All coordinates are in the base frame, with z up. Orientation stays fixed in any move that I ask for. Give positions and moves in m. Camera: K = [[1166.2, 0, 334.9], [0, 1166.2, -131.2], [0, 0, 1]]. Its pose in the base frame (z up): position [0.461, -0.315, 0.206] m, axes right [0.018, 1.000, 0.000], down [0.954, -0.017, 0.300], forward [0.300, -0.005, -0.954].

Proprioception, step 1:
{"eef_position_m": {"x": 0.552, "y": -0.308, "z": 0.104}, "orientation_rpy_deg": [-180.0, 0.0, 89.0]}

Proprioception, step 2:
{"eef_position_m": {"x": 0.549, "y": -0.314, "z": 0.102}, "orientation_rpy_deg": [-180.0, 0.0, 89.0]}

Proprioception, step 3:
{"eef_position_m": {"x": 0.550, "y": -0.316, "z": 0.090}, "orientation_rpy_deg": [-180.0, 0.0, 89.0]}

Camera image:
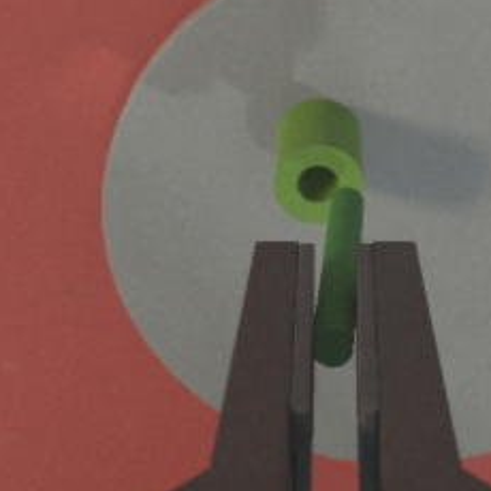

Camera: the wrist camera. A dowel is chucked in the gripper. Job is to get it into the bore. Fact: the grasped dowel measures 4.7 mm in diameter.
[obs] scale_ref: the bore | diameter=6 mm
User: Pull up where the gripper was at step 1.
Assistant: {"x": 0.552, "y": -0.308, "z": 0.104}
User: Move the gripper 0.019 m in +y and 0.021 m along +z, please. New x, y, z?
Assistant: {"x": 0.550, "y": -0.297, "z": 0.111}
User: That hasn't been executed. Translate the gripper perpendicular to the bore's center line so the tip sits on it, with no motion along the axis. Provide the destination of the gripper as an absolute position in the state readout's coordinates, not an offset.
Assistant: {"x": 0.551, "y": -0.320, "z": 0.090}
